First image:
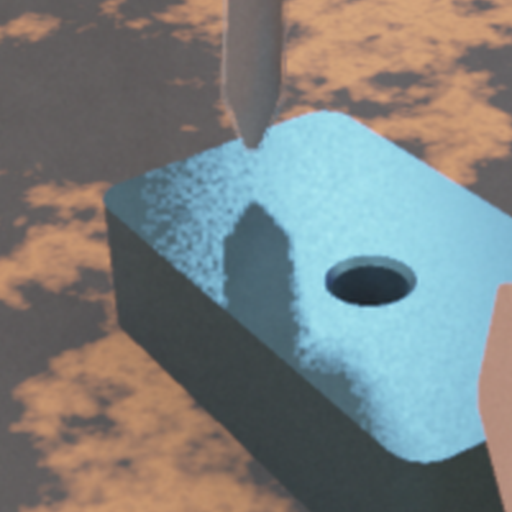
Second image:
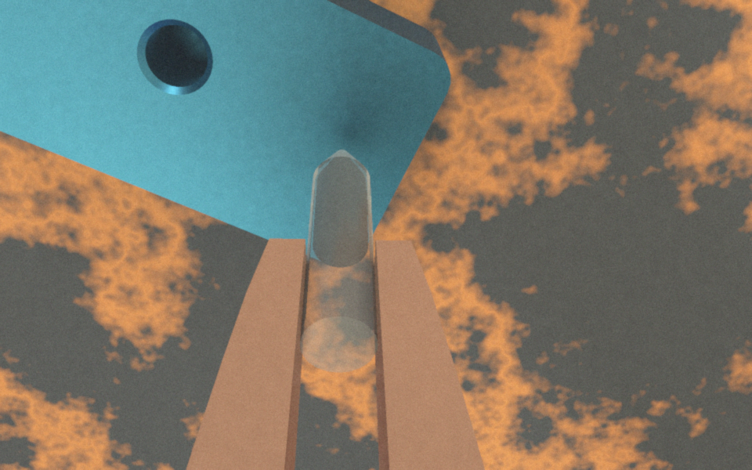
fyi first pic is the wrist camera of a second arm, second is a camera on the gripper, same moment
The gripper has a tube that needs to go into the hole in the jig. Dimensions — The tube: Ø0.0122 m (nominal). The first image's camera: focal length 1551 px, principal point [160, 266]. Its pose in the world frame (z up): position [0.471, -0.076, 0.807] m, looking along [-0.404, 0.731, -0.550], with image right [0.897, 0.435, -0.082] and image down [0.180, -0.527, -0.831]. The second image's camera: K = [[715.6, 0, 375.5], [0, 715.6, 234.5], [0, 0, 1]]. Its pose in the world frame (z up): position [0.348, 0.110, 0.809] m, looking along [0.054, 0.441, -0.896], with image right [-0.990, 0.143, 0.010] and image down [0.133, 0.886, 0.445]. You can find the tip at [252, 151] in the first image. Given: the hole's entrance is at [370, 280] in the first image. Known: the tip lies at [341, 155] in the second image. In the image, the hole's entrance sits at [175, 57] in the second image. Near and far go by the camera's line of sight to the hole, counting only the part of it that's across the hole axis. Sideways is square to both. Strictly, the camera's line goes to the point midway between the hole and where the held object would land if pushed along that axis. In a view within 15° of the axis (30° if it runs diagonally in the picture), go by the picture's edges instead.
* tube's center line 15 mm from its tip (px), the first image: [253, 77]
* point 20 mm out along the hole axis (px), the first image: [369, 182]
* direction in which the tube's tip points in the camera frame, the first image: [0.00, 0.91, 0.42]
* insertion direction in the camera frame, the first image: [0.08, 0.83, 0.55]
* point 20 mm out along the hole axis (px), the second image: [150, 81]
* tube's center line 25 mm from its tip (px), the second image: [340, 219]
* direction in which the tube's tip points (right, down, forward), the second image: [-0.03, -0.59, 0.81]
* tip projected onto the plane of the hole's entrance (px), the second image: [342, 145]
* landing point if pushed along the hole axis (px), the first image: [253, 181]
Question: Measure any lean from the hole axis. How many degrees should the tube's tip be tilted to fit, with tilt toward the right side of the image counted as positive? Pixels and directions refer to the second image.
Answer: 6°
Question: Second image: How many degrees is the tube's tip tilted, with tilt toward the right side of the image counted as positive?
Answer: -6°
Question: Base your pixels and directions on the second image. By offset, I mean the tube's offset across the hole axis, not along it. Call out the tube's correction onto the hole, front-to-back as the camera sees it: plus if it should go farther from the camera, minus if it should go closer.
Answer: -0.7 mm
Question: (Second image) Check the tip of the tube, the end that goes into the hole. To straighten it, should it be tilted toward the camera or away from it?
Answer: Away from it
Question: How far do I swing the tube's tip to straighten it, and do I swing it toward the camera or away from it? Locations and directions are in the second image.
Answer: 8°, away from the camera
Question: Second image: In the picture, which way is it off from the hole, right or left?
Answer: right
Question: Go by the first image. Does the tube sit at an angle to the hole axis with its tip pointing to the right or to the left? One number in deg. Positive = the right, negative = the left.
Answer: -4
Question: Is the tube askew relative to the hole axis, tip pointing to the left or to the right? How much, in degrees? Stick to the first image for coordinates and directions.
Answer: 4° left
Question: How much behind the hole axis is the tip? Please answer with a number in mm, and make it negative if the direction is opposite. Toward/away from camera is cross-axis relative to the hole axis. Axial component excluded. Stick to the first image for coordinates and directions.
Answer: 35.9
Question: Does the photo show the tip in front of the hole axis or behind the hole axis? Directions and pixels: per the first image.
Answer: behind
